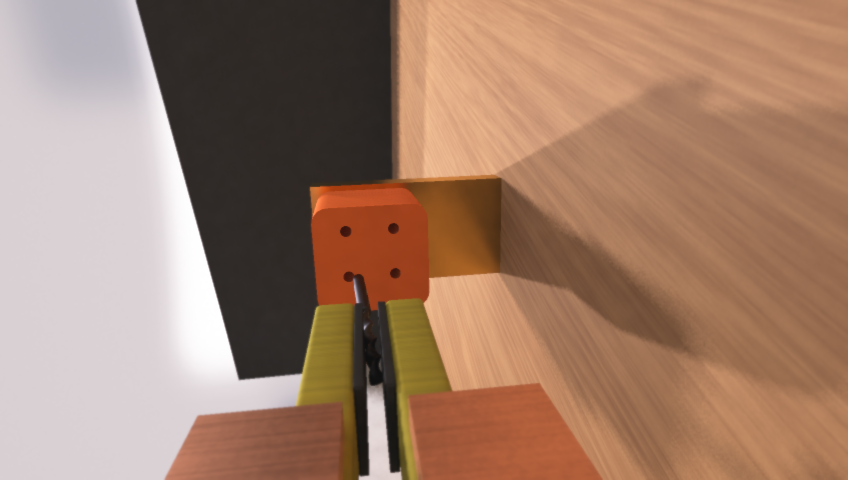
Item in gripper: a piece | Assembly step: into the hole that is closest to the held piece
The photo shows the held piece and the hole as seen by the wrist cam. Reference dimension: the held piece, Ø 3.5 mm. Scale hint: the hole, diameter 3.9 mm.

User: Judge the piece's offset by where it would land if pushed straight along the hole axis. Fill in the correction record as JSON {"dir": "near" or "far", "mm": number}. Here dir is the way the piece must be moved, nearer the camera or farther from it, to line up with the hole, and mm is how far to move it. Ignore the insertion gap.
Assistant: {"dir": "far", "mm": 3}
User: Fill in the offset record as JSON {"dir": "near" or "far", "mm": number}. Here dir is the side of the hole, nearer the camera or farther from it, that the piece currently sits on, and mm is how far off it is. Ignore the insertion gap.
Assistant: {"dir": "near", "mm": 3}
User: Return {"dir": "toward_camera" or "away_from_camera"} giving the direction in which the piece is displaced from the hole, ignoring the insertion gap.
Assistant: {"dir": "toward_camera"}
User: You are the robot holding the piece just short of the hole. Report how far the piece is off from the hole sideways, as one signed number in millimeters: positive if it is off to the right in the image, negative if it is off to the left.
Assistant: +3 mm
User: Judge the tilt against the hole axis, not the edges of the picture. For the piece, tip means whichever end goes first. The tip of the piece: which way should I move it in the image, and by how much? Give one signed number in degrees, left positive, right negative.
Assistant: -2°
